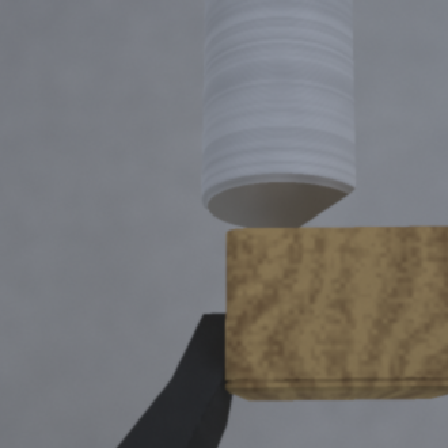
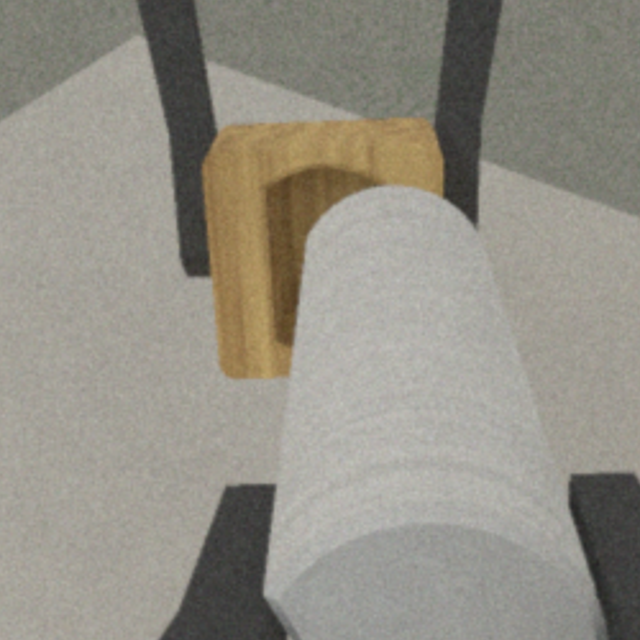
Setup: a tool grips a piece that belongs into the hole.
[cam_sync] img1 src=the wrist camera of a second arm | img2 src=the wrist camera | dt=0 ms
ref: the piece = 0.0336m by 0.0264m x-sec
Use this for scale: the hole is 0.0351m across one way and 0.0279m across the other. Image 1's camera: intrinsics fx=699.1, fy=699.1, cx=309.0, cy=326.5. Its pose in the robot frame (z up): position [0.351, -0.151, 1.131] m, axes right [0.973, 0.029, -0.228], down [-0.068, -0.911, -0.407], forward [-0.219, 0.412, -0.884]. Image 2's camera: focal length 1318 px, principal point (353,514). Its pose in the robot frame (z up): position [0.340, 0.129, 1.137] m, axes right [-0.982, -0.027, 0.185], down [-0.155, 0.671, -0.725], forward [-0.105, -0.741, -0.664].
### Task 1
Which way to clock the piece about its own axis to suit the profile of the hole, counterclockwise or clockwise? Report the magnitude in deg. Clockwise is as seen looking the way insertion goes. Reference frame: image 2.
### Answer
clockwise, 25°
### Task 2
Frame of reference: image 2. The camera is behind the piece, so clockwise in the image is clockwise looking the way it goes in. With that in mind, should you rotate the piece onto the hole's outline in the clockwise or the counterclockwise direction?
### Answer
Rotate it in the clockwise direction.
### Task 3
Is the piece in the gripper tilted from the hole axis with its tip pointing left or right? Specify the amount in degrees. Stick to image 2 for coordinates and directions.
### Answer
0°
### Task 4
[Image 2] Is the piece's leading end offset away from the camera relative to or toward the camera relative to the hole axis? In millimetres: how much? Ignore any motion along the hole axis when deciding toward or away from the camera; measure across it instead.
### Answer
toward, 0.2 mm
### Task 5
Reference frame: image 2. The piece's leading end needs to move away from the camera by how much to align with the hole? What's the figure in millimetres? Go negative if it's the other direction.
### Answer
0.2
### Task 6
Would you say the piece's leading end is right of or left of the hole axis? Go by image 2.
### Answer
right
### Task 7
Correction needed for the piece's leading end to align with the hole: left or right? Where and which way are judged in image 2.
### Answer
left
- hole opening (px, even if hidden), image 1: (340,256)
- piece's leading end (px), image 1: (283,208)
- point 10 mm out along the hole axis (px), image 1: (339,209)
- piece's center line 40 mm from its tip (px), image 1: (282,30)
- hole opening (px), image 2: (327,266)
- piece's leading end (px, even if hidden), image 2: (392,280)
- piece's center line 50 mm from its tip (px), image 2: (401,383)
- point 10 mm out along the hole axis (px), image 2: (326,281)
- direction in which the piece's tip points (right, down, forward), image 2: [0.00, -0.45, 0.89]
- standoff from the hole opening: 10.3 mm
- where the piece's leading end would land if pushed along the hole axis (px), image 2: (391,264)
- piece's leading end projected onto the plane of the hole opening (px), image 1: (283,257)
